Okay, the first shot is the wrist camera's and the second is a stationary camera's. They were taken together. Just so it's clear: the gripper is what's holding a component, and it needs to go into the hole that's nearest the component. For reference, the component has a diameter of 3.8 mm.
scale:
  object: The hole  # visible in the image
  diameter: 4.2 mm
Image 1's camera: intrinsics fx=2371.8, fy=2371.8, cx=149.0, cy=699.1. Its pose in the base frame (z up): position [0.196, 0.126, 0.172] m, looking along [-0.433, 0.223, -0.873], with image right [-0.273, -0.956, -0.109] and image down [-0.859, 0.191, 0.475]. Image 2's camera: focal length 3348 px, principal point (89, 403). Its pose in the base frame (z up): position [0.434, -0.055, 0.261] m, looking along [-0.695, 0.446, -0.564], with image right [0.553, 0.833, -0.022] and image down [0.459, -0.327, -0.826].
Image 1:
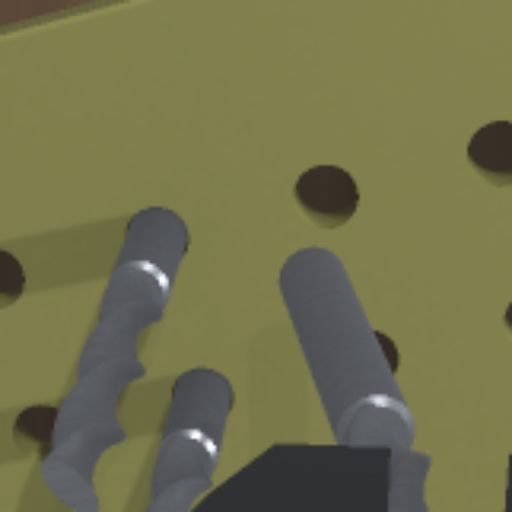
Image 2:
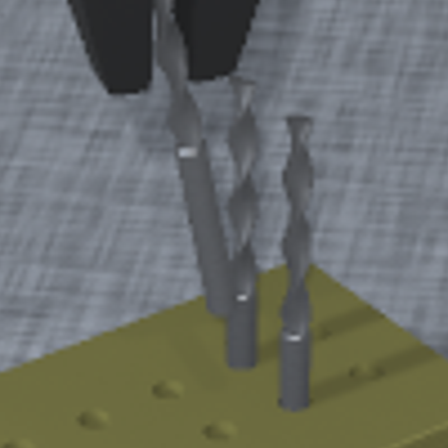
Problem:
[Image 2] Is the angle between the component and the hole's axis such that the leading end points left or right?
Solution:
Right
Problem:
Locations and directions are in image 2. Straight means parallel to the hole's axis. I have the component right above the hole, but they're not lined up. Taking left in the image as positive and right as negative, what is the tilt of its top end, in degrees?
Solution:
9°
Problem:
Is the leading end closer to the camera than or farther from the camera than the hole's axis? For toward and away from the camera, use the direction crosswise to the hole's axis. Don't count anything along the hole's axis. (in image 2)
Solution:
Closer
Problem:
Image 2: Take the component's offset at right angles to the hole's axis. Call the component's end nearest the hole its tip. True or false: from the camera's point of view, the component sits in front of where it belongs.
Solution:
True
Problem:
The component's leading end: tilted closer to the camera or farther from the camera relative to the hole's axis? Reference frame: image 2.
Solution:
Farther
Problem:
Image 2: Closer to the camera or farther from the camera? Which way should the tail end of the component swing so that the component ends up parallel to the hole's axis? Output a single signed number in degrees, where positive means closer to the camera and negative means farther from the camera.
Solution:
-4
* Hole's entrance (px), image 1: (325, 197)
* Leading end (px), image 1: (311, 277)
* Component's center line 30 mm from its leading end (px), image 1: (395, 480)
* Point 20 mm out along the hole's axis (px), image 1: (310, 299)
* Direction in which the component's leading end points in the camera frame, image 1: [-0.07, -0.47, 0.88]
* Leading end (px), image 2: (223, 308)
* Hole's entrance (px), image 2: (221, 431)
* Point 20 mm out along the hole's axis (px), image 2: (221, 296)
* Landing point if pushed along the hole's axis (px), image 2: (223, 435)
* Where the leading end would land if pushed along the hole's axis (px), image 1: (325, 184)
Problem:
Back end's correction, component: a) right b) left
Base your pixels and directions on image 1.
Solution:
b
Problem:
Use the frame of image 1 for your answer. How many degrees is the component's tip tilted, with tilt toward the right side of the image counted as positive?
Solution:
-10°
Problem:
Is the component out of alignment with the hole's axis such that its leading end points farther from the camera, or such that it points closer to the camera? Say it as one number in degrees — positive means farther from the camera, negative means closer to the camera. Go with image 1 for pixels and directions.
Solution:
2
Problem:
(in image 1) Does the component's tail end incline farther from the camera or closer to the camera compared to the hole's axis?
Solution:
Closer
